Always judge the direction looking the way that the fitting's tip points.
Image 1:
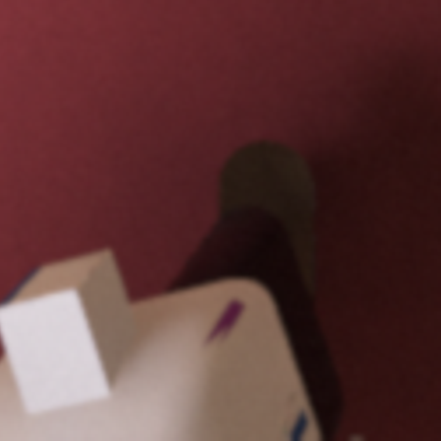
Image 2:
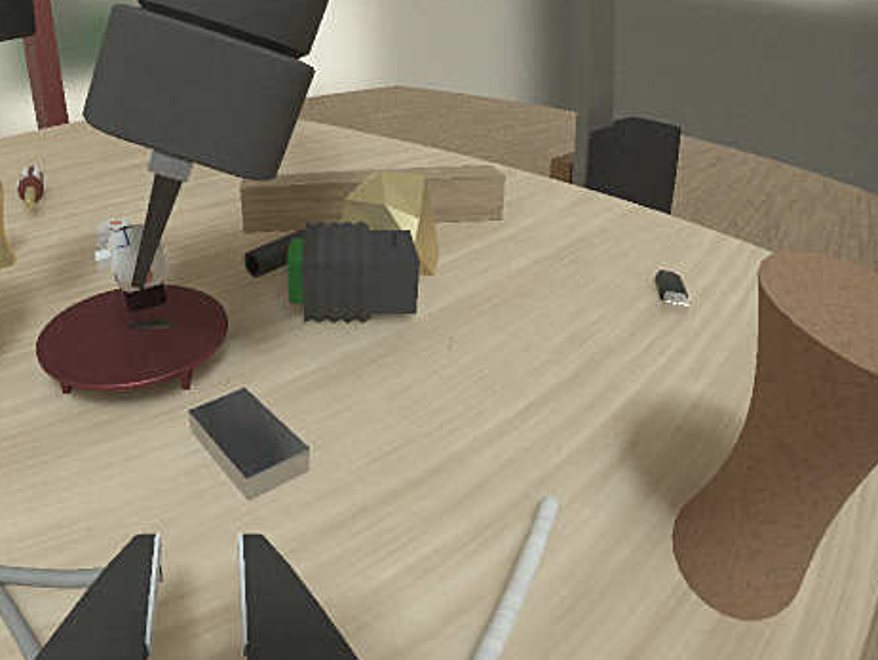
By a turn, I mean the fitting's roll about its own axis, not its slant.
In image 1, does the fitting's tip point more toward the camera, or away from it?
away

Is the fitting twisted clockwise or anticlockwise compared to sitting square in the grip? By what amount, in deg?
20° anticlockwise

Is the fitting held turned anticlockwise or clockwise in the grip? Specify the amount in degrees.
20° anticlockwise
